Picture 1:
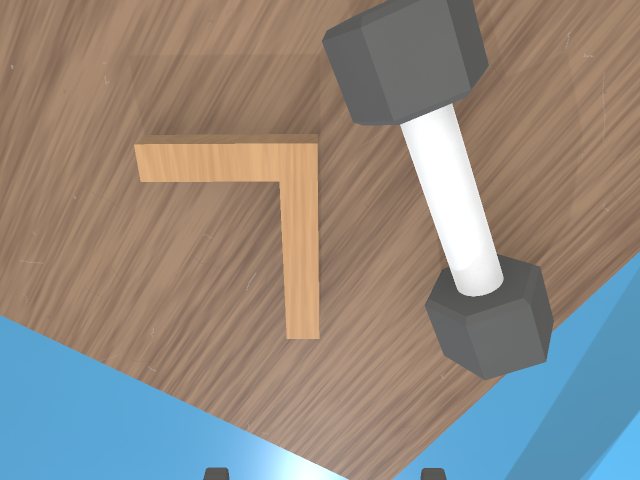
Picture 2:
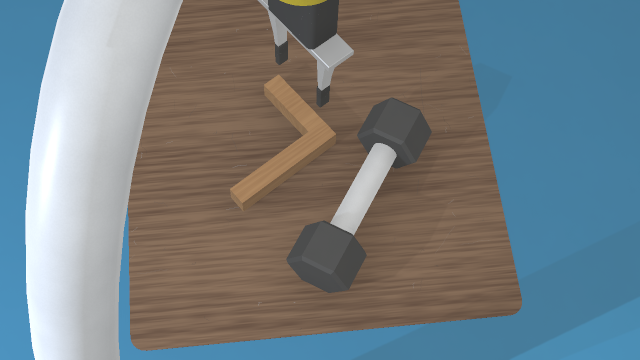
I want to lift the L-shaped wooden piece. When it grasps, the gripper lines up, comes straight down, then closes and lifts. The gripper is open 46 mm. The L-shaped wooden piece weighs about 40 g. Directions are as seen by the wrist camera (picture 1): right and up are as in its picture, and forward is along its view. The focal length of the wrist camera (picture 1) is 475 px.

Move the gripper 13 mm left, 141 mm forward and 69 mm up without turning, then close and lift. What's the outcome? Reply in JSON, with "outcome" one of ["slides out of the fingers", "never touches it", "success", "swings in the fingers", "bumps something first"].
{"outcome": "success"}

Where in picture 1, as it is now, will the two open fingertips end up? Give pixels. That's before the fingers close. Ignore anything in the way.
(255, 219) and (340, 219)

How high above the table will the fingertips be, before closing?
7 mm
